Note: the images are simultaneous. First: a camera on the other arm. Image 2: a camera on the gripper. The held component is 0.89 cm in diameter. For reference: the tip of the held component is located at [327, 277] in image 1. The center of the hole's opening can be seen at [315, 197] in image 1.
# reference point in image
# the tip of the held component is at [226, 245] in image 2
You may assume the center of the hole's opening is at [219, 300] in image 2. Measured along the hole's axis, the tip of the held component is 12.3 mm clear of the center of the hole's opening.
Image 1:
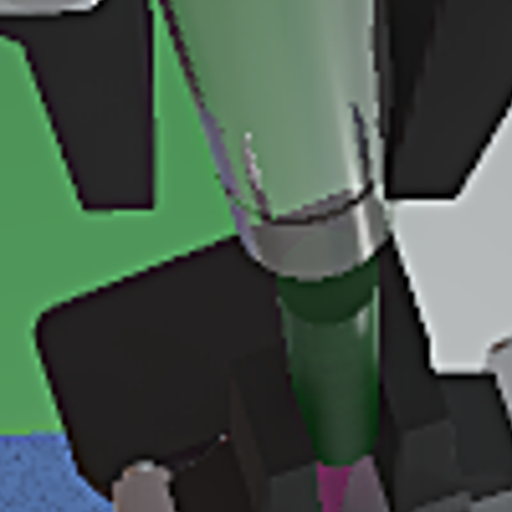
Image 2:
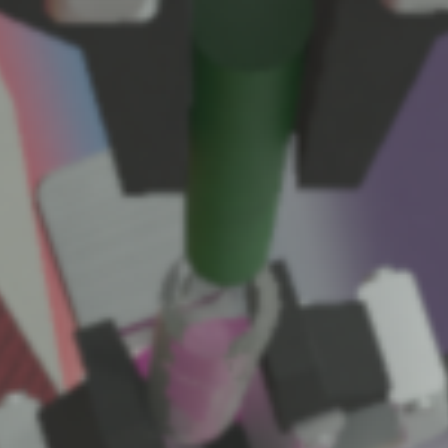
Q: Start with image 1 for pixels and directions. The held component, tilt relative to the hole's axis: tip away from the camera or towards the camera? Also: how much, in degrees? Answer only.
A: 2° away

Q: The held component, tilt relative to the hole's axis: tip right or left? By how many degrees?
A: 4° right
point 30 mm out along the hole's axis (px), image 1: [343, 334]
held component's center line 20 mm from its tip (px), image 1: [334, 365]
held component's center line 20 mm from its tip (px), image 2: [237, 147]
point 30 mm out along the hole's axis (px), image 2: [255, 181]
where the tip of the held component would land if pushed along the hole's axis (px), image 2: [214, 288]
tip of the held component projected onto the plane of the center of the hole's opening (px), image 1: [314, 215]

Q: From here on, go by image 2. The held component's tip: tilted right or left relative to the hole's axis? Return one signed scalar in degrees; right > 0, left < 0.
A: +4

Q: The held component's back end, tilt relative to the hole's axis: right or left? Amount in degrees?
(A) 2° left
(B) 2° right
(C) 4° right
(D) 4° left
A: D
